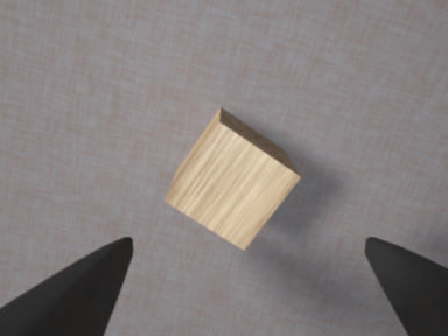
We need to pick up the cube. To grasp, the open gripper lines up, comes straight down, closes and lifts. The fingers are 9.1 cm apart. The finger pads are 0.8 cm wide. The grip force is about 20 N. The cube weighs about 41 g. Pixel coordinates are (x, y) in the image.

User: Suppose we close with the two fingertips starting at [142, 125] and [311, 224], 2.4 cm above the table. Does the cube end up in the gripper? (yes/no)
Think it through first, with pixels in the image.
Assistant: Way in: clear.
The fingers overlap it by 1.6 cm from their tips.
Width at the pads: 4.0 cm
Once gripped, the pads press on it head-on.
Weight: about 41 g
Center of mass: [231, 173], 0.1 cm horizontally from the middle of where it's gripped
The pads can hold that.
Answer: yes
